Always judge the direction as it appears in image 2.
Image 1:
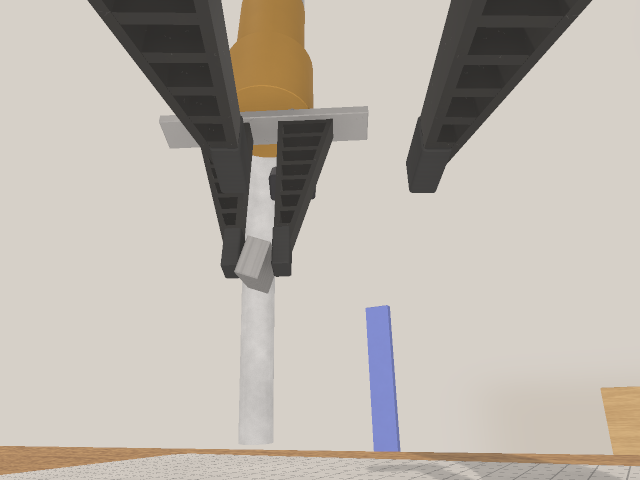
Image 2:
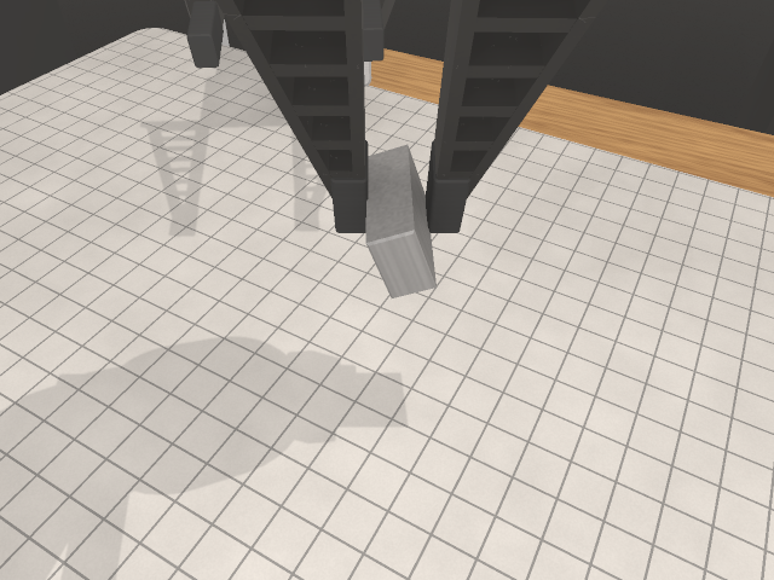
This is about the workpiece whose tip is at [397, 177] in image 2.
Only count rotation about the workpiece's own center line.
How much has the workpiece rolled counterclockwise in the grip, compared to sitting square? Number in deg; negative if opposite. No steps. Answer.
19.3
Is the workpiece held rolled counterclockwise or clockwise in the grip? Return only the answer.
counterclockwise
